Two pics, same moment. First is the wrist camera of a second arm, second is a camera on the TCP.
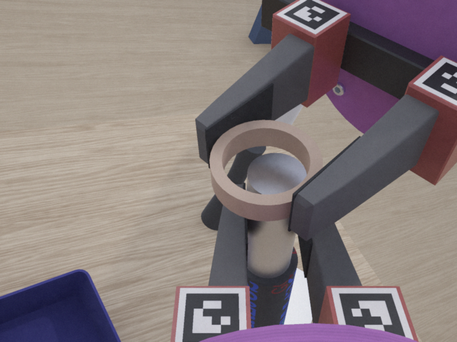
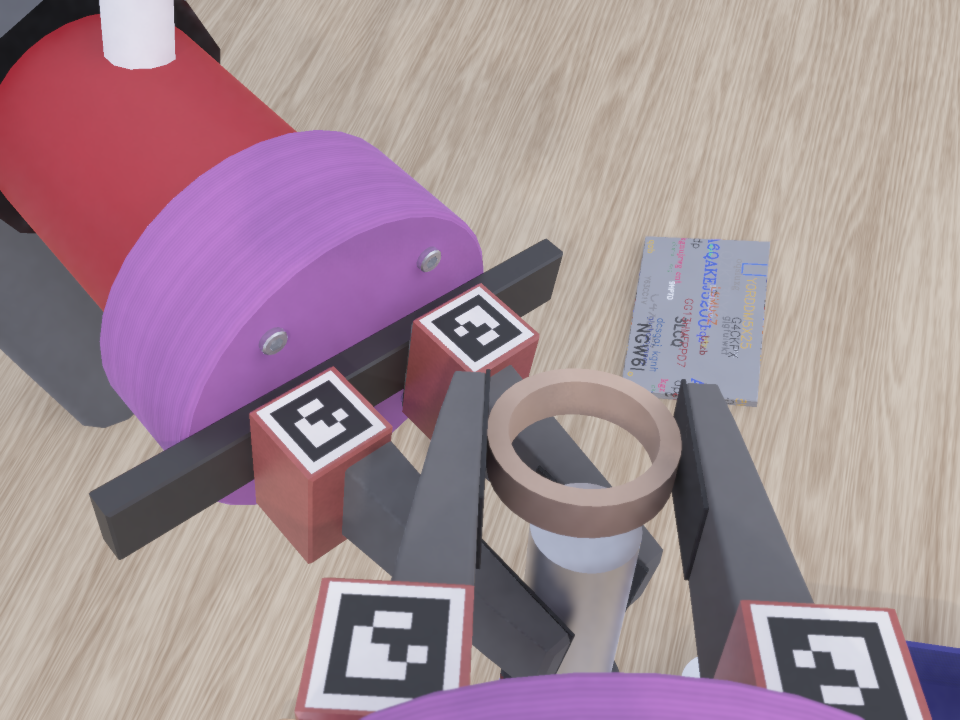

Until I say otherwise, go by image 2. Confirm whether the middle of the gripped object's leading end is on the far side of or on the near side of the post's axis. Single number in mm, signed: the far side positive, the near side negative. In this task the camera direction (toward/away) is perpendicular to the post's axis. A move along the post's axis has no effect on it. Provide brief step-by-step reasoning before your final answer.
Image 2: leading end at [579, 465], post at [585, 526]
Image 1: leading end at [264, 176], post at [277, 174]
Let g be the gap along the axis, d the offset away from image 2's camera, and s the offset to the right in image 2
s ≈ -2.4 mm
In image 2 it looks 8.9 mm out along the axis: 0.62 g + 0.79 d + 0.01 s = 8.9
In image 1 it looks -1.0 mm out along the axis: 0.66 g - 0.53 d + 0.54 s = -1.0
Solving: g = 5.8 mm, d = 6.7 mm
Answer: 6.7

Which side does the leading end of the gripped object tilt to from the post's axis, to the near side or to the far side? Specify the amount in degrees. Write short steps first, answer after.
If it were straight, the gripped object would be seen about 42° from end-on
It's seen about 44° from end-on
Its back end leans 44 - 42 = 2° to the far side, so its leading end points to the near side
Answer: 2° to the near side
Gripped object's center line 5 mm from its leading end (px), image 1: [265, 164]
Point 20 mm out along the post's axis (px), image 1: [283, 122]
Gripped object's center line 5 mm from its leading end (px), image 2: [582, 442]
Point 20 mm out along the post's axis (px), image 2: [600, 436]
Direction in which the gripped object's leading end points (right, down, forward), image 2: [-0.03, 0.76, 0.65]
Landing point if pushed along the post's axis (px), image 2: [575, 489]
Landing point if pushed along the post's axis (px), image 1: [263, 190]
